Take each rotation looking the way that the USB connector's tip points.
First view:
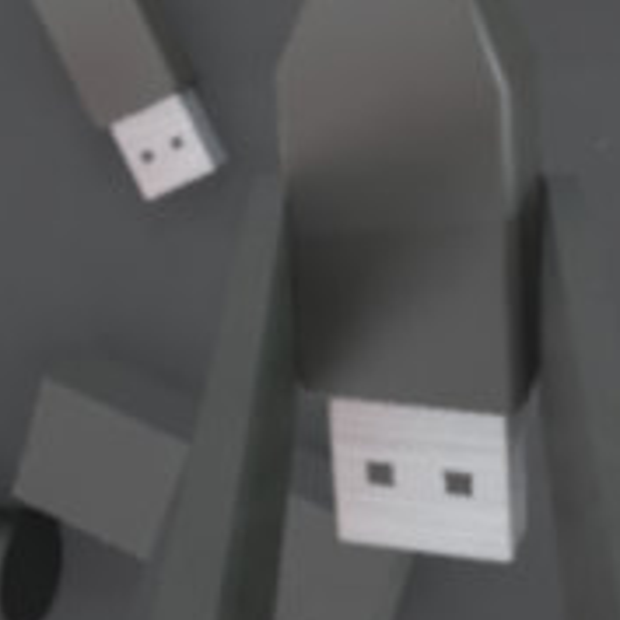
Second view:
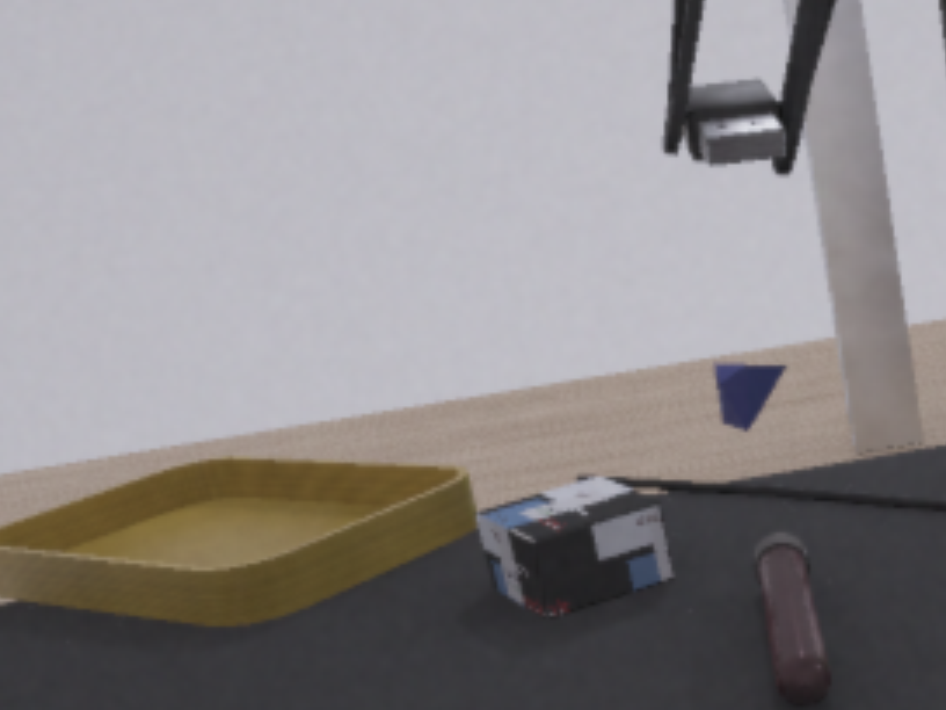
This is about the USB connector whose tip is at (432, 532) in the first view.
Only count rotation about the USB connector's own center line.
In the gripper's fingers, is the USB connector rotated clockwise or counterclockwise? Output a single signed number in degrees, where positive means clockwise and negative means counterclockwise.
16.8
